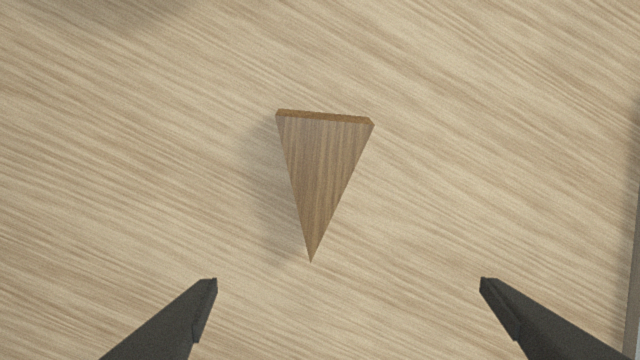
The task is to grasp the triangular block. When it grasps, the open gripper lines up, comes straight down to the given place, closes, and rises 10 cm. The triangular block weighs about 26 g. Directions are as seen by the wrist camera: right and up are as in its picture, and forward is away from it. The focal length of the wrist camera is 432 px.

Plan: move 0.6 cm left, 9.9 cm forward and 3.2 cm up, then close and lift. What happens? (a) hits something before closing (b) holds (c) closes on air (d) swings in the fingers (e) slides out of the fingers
b

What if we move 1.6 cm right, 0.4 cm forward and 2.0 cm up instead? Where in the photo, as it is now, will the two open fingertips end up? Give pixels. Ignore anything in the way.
(279, 205) and (531, 205)

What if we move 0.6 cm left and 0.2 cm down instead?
(194, 294) and (455, 293)
